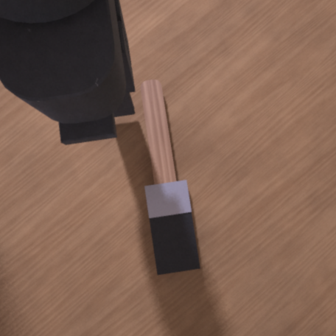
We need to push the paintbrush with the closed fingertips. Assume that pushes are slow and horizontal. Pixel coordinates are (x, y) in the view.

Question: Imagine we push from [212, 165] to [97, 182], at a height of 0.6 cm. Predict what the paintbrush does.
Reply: It slides, and turns counterclockwise by about 50° (seen from above).
